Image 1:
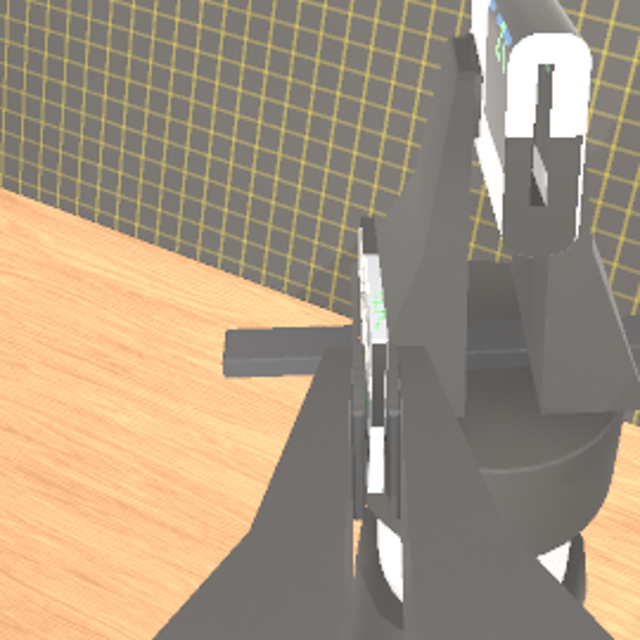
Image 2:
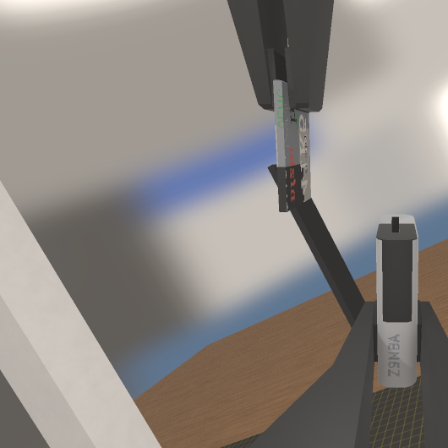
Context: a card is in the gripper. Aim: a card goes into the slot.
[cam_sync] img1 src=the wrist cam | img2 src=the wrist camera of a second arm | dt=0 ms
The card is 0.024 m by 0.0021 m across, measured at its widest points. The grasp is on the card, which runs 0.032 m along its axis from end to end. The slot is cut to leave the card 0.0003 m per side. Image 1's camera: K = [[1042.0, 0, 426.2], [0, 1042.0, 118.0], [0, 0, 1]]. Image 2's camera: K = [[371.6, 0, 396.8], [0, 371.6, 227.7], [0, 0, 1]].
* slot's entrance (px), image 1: [541, 136]
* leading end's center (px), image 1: [365, 284]
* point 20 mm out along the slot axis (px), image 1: [566, 194]
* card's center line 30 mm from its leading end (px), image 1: [376, 409]
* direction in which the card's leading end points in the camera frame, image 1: [-0.10, -0.39, 0.92]
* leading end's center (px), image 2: [296, 204]
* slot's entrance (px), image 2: [395, 223]
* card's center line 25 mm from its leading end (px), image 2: [293, 114]
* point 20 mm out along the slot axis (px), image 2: [395, 165]
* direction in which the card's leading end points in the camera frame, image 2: [-0.03, 0.97, 0.23]
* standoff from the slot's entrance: 10.2 mm
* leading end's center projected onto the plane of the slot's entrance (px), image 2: [299, 238]
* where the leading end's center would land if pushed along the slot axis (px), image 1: [364, 251]

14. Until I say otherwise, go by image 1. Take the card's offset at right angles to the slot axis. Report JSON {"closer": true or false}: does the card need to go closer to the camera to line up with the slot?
{"closer": true}

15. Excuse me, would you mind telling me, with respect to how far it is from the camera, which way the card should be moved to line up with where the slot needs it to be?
Nearer the camera

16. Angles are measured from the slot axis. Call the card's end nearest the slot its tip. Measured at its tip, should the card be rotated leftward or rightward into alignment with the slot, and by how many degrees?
Rightward, 2°

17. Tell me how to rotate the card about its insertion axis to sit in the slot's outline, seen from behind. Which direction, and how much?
Counterclockwise, 2 degrees

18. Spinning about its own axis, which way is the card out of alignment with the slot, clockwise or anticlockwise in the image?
It's out clockwise.

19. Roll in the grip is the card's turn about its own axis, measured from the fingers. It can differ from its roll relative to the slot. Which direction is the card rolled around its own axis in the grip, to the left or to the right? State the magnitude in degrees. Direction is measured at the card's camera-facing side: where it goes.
right, 2°

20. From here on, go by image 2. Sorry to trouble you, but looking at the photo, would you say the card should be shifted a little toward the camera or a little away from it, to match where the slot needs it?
away

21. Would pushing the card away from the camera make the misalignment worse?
No
